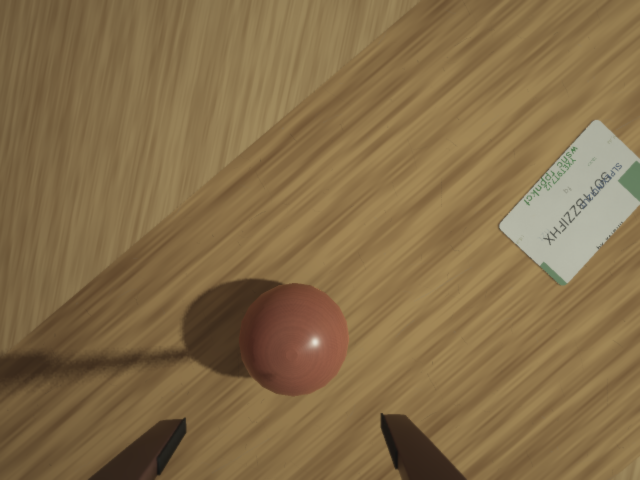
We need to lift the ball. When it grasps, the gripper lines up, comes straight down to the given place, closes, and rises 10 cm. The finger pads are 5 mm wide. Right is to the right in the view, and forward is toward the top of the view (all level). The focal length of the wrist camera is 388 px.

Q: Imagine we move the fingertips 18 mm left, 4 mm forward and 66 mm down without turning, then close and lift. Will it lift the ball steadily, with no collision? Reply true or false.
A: false
